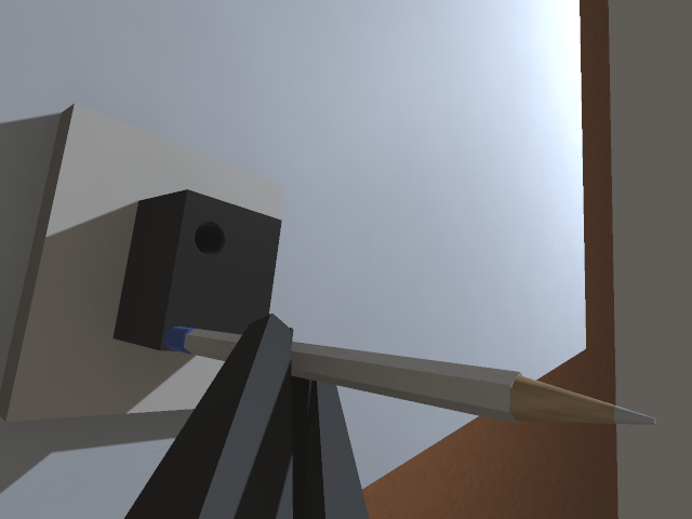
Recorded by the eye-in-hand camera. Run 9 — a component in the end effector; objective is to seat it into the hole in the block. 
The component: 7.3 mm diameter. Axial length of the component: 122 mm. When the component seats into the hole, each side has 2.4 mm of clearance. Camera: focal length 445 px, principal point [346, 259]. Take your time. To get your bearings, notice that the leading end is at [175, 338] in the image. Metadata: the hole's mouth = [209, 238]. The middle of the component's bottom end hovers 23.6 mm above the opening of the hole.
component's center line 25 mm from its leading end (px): [218, 345]
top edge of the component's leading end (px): [175, 329]
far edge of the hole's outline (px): [223, 240]
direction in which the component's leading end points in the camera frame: [-0.73, 0.04, 0.68]
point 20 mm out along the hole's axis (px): [240, 236]
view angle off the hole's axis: 31.5°
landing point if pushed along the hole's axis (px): [141, 330]
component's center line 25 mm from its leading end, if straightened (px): [220, 347]
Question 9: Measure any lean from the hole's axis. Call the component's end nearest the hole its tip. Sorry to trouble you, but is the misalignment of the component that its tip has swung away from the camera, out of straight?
Yes
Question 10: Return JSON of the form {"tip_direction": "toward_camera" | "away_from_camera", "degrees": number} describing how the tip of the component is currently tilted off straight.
{"tip_direction": "away_from_camera", "degrees": 1.6}
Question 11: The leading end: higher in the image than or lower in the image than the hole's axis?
lower
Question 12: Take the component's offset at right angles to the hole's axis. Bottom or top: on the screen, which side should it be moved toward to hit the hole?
top
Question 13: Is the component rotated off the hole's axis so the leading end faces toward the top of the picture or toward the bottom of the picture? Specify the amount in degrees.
1.3° down
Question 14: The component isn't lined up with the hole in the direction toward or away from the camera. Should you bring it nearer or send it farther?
Farther
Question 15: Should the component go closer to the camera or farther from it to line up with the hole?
Farther
